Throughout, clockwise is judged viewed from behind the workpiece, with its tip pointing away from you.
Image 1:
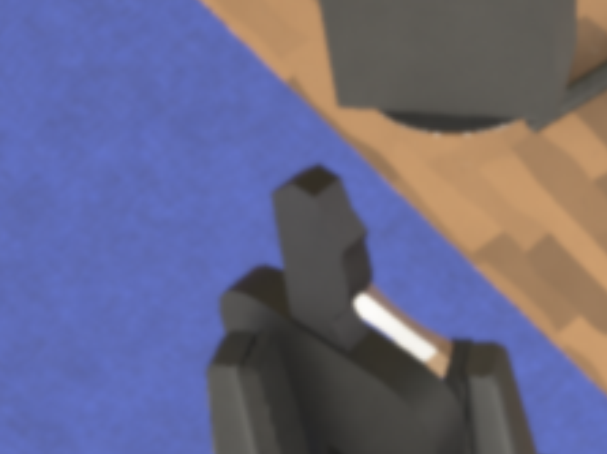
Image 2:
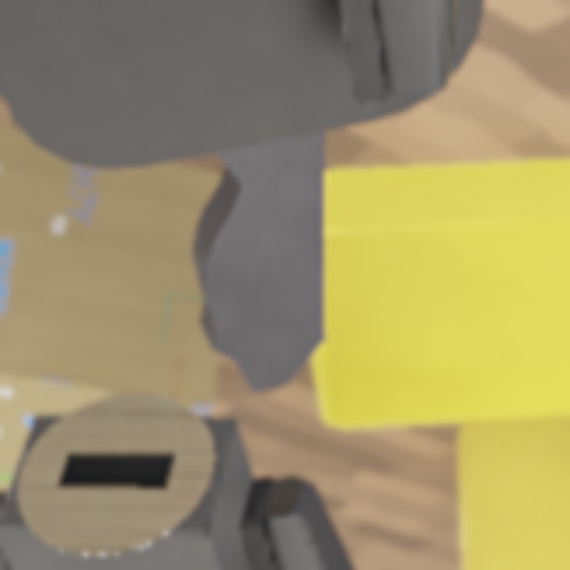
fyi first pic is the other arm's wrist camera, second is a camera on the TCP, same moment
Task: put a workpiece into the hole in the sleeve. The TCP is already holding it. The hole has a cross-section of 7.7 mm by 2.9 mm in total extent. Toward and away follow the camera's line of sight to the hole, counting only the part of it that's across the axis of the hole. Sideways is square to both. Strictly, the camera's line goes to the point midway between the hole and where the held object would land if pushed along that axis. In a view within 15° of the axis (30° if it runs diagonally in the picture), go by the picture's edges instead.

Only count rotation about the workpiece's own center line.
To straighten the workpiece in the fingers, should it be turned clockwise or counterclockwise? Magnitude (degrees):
28.6° clockwise
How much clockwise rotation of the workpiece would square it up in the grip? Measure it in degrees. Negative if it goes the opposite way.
28.6
